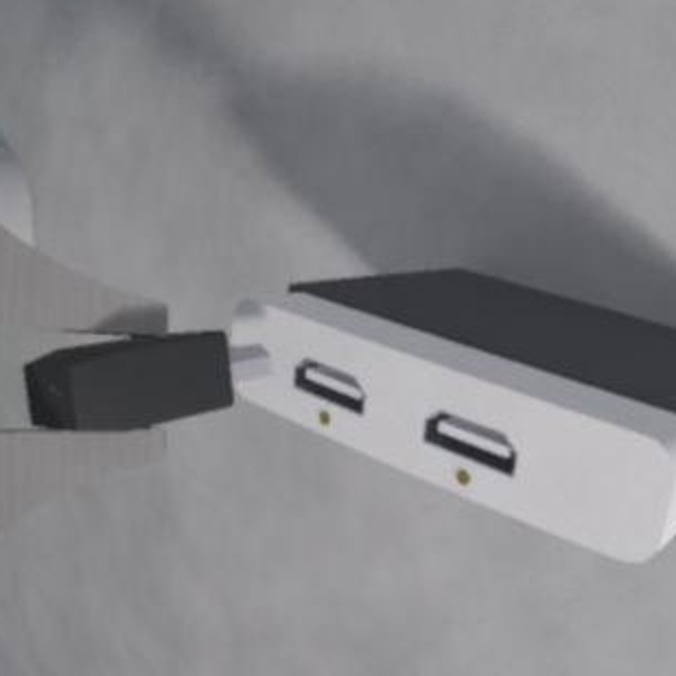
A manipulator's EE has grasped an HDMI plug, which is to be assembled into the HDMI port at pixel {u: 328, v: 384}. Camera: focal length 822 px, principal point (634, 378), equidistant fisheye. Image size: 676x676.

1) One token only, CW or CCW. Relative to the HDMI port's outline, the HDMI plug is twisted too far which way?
CCW
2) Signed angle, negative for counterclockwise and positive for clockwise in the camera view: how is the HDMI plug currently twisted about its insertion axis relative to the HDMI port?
-16°
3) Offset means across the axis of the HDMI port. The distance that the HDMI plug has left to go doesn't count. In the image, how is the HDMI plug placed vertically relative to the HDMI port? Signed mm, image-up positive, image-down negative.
+6.2 mm
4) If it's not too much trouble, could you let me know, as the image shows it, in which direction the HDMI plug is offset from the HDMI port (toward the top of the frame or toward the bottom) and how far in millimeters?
Toward the top of the frame, 6.2 mm
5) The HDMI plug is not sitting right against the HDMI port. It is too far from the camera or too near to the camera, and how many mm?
Too far from the camera, by 9.5 mm.
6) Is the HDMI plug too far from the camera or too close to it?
Too far from the camera, by 9.5 mm.
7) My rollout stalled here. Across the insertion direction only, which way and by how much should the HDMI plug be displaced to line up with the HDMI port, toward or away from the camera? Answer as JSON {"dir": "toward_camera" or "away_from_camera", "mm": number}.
{"dir": "toward_camera", "mm": 9.5}
